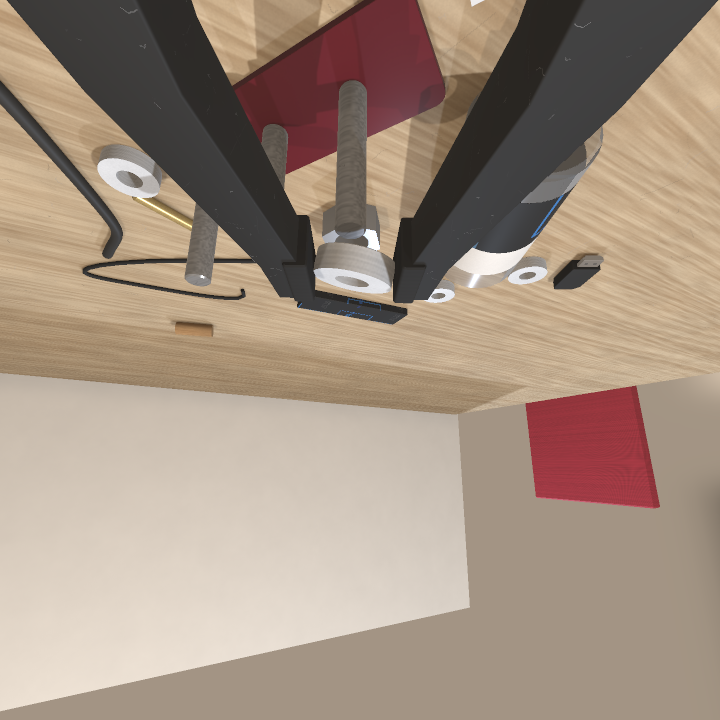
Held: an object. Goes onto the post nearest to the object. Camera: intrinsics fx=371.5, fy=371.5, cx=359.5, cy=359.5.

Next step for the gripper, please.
Swing the object's back end 10.9 degrees right and 14.1 degrees to the near side, pivoting on its leading end. Move the object 2.4 mm left and 1.0 mm to the far side. Then push it straight on.
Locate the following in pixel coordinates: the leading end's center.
(356, 257)
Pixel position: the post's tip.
(350, 231)
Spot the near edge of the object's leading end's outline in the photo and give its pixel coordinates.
(355, 244)
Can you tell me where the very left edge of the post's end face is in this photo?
(336, 230)
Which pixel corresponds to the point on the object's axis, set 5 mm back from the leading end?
(353, 272)
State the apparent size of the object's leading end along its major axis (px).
80
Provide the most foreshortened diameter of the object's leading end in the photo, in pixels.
24
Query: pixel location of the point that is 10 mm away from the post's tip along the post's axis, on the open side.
(349, 256)
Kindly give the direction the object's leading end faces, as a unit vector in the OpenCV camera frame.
[0.20, -0.98, 0.03]
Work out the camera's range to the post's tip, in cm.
13.8 cm
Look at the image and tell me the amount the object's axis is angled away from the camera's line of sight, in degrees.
73.1
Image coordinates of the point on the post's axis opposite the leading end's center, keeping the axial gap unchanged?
(349, 259)
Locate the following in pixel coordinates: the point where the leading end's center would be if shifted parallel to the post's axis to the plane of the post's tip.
(357, 229)
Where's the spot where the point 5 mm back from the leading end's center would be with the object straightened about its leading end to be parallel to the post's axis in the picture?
(356, 271)
